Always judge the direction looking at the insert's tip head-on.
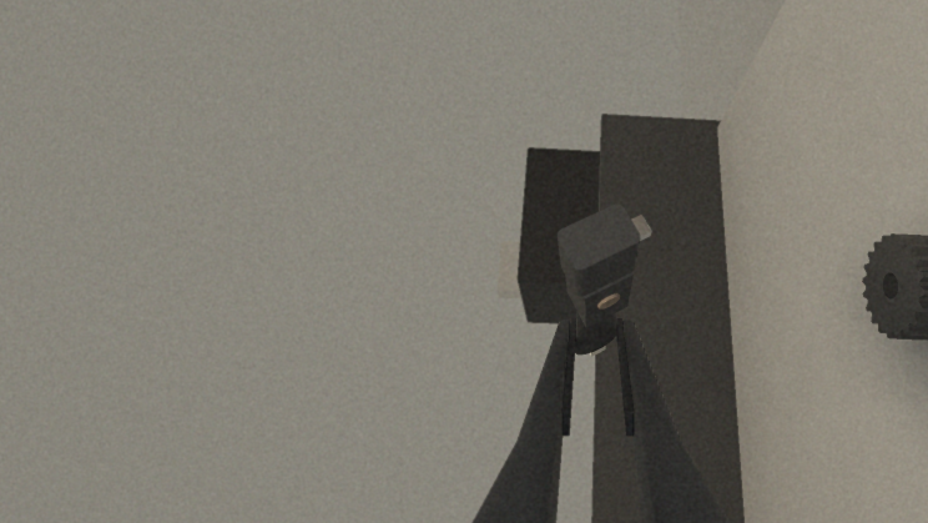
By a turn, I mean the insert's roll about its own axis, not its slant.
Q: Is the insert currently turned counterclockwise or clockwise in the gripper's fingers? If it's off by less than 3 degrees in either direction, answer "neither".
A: clockwise

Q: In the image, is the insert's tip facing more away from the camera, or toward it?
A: away

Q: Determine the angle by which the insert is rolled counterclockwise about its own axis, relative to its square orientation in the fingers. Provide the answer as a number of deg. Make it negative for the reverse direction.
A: -28
